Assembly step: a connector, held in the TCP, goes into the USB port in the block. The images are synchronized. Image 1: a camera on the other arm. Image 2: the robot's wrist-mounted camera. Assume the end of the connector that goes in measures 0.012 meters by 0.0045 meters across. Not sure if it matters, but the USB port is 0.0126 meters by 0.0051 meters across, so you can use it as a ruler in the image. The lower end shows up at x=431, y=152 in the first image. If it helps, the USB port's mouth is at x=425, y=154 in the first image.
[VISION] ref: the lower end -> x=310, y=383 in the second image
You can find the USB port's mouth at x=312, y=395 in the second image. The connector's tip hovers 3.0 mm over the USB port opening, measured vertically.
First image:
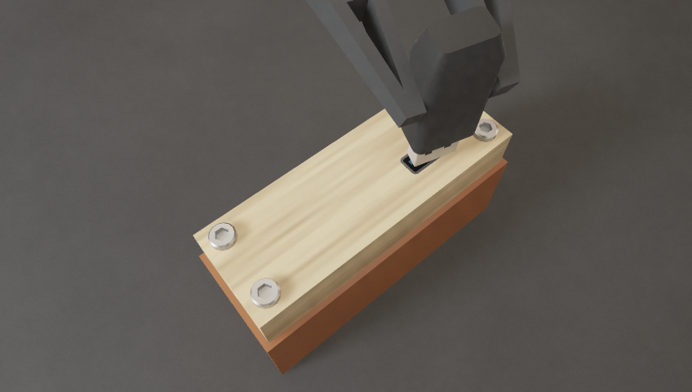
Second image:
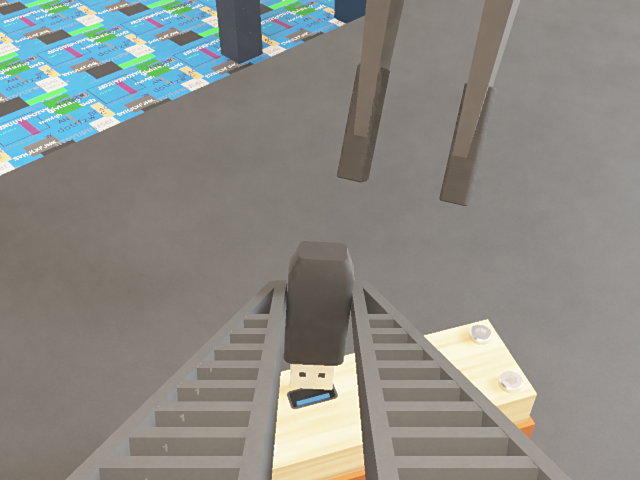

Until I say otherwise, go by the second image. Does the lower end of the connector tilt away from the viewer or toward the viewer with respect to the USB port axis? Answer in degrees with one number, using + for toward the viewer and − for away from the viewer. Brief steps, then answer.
Lower end at x=310, y=383
30 mm back along its center line: x=318, y=302
If it were straight, that would be at x=310, y=311
The difference has a component of 10.2 px away from the viewer
At about 2.89 px/mm, that's 10.2 / 2.89 = 3.5 mm
Its upper end leans asin(3.5 / 30) = 7° that way, so its lower end points toward the viewer
=> 7
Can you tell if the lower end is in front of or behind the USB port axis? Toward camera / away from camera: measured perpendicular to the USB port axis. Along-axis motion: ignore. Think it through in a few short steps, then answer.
The second image: lower end at x=310, y=383, USB port at x=312, y=395
The first image: lower end at x=431, y=152, USB port at x=425, y=154
Let g be the gap along the axis, d the offset away from the second image's camera, and s the offset to the right in the second image
s ≈ -0.4 mm
In the second image it looks 3.3 mm out along the axis: 0.58 g + 0.81 d = 3.3
In the first image it looks 0.8 mm out along the axis: 0.59 g - 0.65 d - 0.48 s = 0.8
Solving: g = 3.1 mm, d = 1.9 mm
=> Behind
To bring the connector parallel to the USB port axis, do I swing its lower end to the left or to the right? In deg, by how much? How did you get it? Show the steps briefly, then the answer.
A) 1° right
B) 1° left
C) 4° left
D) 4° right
Lower end at x=310, y=383
30 mm back along its center line: x=318, y=302
If it were straight, that would be at x=310, y=311
The difference has a component of 8.4 px to the right
At about 3.91 px/mm, that's 8.4 / 3.91 = 2.1 mm
Its upper end leans asin(2.1 / 30) = 4° that way, so its lower end points to the left
=> D
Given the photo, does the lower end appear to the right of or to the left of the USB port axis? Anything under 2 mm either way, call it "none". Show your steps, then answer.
Lower end at x=310, y=383, USB port at x=312, y=395
Gap along the axis ≈ 3.0 mm
Pushed straight in, it lands at x=310, y=389
Its miss has a component of 1.4 px to the left
Scale that way ≈ 3.51 px/mm
Offset = 1.4 / 3.51 = 0.4 mm
=> none
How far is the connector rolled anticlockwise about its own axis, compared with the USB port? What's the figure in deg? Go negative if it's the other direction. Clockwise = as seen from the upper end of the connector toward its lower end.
-18
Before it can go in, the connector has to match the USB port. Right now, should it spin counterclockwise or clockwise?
counterclockwise
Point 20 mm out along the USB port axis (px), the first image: x=435, y=104
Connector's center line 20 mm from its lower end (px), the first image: x=442, y=111
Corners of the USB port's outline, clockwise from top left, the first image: x=402, y=160, x=435, y=136, x=448, y=147, x=415, y=172
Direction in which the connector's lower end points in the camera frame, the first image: [0.03, 0.39, 0.92]
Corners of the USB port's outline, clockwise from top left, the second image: x=288, y=393, x=330, y=382, x=336, y=396, x=293, y=407
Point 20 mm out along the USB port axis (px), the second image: x=311, y=350
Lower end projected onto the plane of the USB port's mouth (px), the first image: x=430, y=158
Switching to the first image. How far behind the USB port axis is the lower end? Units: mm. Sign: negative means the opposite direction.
-1.2
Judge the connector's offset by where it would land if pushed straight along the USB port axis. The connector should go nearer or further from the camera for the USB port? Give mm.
Further, 1.2 mm.
